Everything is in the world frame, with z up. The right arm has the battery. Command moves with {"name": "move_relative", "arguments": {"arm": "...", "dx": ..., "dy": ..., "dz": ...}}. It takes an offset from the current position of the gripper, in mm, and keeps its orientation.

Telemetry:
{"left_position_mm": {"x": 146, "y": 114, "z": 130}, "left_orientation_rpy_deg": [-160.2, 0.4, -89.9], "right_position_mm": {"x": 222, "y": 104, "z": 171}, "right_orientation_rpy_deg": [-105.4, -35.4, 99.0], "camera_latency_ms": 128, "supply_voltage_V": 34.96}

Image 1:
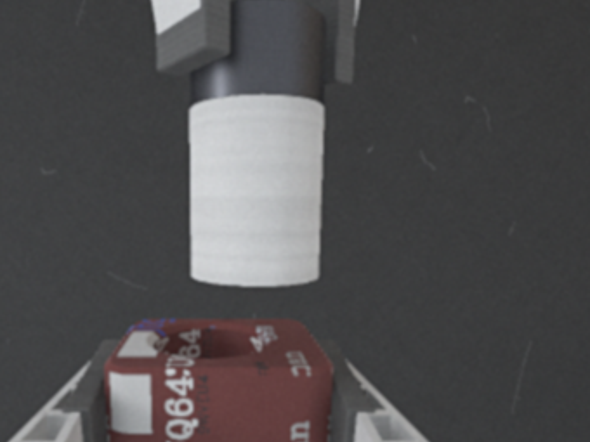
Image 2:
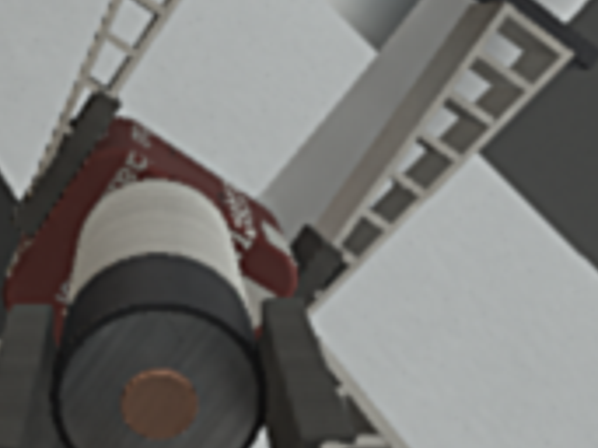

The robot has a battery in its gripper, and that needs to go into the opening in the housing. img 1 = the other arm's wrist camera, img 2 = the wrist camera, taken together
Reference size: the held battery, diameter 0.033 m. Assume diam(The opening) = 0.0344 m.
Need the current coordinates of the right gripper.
{"x": 222, "y": 104, "z": 171}
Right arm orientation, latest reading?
[-105.4, -35.4, 99.0]
